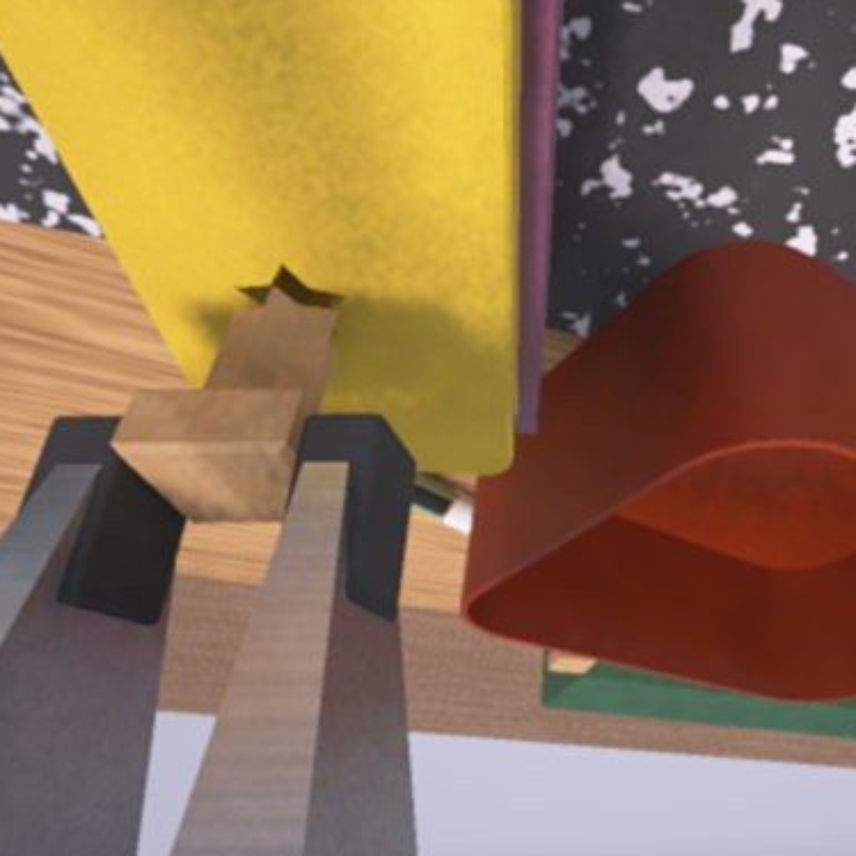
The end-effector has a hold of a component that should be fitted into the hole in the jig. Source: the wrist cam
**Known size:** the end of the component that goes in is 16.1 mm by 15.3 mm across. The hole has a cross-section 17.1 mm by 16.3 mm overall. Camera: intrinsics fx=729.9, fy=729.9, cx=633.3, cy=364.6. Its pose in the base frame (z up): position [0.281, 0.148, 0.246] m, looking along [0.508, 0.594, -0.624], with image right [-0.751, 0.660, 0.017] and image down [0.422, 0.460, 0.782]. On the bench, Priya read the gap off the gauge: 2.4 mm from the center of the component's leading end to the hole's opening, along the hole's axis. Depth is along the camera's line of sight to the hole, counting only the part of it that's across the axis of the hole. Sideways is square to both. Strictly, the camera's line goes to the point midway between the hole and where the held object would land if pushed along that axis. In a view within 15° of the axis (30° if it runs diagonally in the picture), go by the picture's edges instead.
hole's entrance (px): (295, 303)
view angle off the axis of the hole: 51°
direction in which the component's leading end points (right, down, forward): [-0.02, -0.79, 0.61]
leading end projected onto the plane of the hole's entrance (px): (298, 307)
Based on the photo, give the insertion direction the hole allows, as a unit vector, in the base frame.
[0.00, 0.00, -1.00]
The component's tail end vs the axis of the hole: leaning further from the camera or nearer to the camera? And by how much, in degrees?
1° further
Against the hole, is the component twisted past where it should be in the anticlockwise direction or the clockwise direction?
anticlockwise
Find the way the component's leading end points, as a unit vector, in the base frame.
[-0.01, -0.01, -1.00]
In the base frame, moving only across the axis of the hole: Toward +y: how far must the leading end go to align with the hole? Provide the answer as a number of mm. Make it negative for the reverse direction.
-0.7
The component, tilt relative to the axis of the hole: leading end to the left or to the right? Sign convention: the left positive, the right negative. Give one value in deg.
0
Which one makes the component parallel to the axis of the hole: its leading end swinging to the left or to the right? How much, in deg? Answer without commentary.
0°
